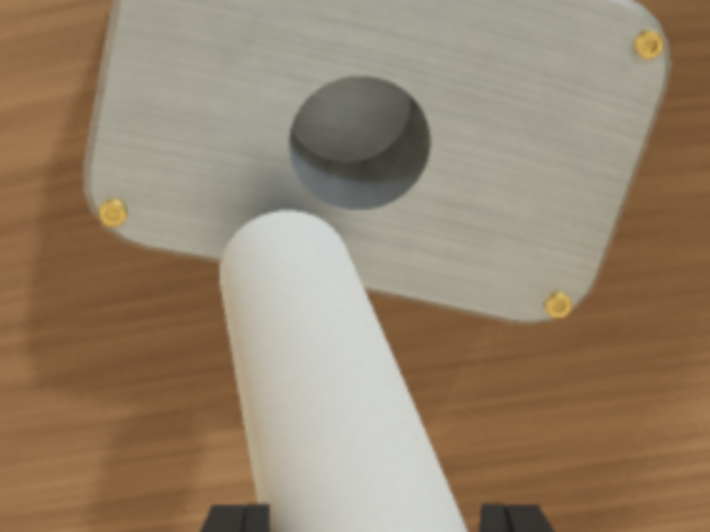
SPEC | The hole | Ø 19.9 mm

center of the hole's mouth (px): [360, 144]
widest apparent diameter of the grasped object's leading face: 130 px
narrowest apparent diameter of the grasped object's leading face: 117 px
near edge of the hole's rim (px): [350, 76]
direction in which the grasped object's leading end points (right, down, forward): [-0.15, -0.57, 0.81]
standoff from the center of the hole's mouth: 8.8 mm
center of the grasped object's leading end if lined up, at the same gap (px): [365, 162]
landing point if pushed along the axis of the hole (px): [283, 249]
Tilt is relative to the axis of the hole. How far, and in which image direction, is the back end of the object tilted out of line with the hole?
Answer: 5° to the right
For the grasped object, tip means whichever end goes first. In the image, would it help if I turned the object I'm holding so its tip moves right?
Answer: Yes
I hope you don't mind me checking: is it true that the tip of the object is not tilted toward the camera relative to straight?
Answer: No
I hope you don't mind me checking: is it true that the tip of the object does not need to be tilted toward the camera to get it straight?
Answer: Yes
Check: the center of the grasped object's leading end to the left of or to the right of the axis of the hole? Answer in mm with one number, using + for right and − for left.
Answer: -13.0
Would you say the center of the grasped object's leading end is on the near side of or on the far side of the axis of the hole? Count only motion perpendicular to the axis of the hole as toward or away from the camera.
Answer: far side
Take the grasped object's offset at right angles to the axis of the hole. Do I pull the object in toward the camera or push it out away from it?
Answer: Pull it in toward the camera, 13.9 mm.
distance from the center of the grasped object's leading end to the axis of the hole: 19.1 mm
